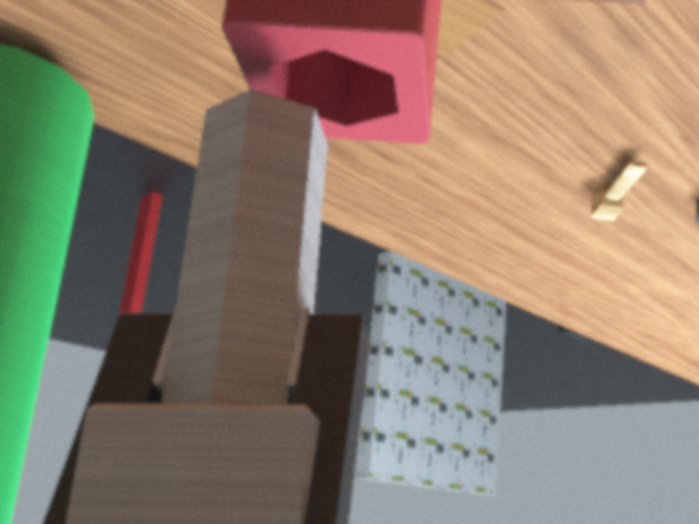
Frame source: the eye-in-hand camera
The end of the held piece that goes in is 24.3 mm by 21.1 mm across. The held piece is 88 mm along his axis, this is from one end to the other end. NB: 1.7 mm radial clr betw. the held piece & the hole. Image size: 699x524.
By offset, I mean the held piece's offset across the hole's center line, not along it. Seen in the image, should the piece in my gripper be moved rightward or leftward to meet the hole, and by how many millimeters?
Rightward, 12.2 mm
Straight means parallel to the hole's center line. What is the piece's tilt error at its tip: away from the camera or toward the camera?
The tip is off by 5.1° away from the camera.
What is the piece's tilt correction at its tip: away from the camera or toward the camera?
The tip needs 5.1° toward the camera.
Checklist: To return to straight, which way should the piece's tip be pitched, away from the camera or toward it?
The tip should be pitched 5.1° toward the camera.
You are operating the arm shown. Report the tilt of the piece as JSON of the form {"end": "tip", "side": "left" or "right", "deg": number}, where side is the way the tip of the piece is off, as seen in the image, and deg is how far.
{"end": "tip", "side": "left", "deg": 1.7}
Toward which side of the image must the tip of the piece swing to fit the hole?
Right
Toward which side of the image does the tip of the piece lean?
Left
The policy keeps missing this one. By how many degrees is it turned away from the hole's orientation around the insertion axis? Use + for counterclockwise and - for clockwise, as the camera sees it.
2.7°
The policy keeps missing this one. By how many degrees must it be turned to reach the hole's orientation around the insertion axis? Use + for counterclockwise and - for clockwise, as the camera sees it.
-2.7°
